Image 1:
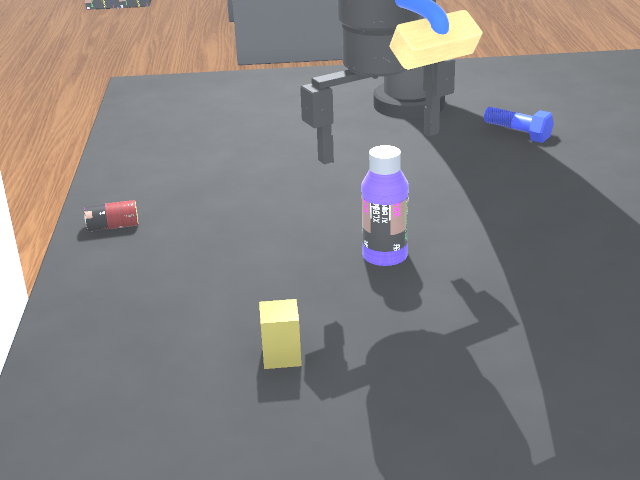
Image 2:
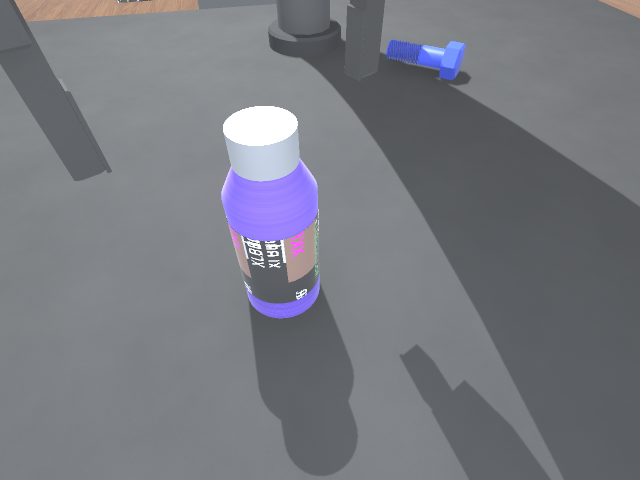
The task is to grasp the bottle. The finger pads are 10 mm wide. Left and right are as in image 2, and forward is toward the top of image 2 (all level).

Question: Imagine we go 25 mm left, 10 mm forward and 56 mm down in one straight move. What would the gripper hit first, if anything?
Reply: Nothing
